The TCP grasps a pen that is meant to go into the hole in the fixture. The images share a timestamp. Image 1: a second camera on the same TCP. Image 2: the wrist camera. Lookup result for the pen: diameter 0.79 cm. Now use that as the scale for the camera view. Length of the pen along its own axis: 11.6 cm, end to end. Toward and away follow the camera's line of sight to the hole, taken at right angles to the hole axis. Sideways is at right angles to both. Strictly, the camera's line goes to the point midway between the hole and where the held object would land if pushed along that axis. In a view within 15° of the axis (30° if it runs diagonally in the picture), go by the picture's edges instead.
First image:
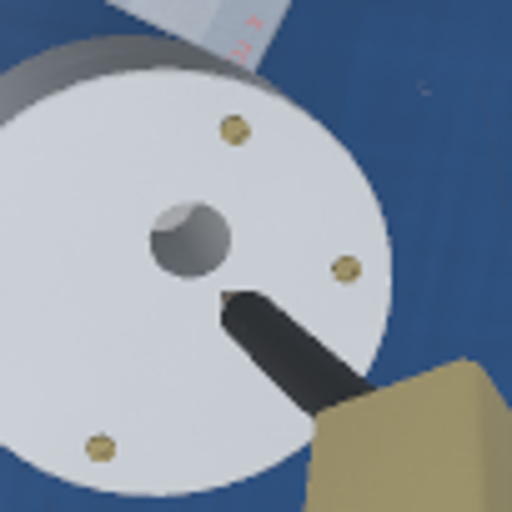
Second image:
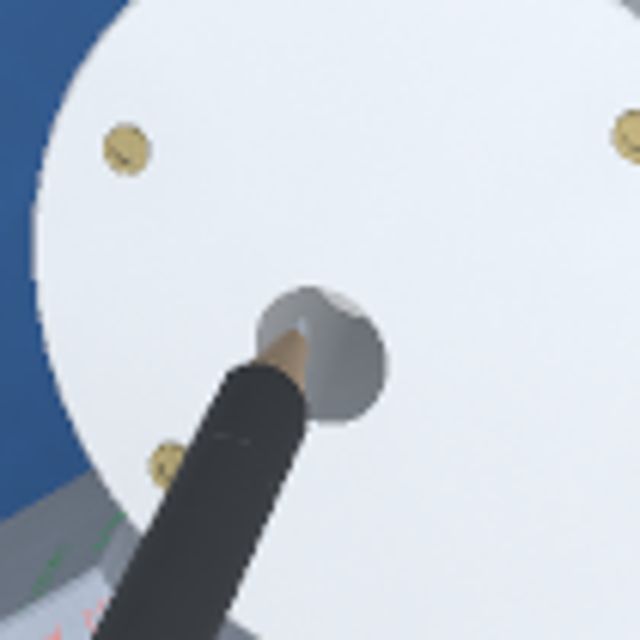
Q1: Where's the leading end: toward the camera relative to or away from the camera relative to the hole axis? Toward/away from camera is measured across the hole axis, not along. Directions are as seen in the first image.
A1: away

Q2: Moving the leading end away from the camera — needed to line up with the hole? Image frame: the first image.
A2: no

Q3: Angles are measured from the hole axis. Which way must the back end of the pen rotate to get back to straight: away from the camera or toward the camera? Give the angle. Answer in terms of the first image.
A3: Away from the camera, 5°

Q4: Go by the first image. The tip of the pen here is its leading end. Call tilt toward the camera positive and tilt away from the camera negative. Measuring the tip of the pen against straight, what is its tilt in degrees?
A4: -5°

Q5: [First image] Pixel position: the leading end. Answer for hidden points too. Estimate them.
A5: (223, 293)

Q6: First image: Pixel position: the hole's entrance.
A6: (190, 240)

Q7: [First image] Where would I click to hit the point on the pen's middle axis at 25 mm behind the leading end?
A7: (269, 336)

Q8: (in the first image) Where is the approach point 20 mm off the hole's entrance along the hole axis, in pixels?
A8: (223, 284)

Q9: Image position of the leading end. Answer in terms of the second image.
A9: (304, 321)

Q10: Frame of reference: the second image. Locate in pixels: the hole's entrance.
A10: (320, 355)

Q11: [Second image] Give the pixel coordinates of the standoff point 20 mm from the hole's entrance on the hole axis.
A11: (276, 456)

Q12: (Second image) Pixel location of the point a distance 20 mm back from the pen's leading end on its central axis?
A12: (246, 444)

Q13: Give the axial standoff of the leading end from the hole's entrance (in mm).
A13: 8 mm

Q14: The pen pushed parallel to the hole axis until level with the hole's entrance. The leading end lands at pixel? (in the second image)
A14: (321, 284)

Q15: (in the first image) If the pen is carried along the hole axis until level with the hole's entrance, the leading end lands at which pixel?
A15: (209, 275)

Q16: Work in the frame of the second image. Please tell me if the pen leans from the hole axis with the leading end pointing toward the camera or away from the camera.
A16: toward

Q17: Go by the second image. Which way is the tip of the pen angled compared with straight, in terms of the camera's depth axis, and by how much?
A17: Toward the camera, 6°
